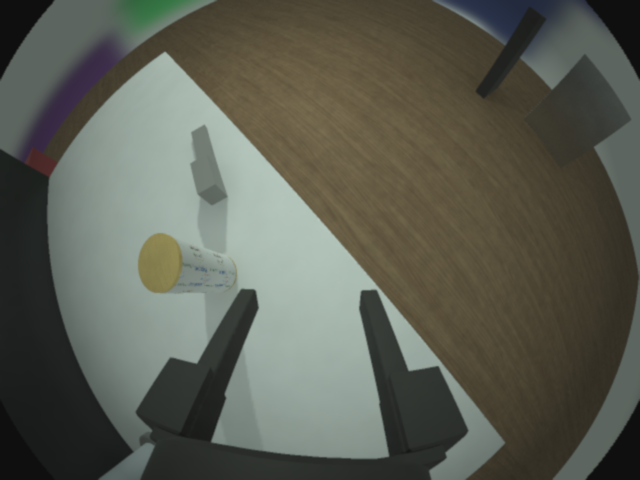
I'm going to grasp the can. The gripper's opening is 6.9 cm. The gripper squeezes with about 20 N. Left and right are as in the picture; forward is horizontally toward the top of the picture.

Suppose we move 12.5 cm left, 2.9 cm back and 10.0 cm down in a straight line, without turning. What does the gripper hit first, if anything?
Nothing
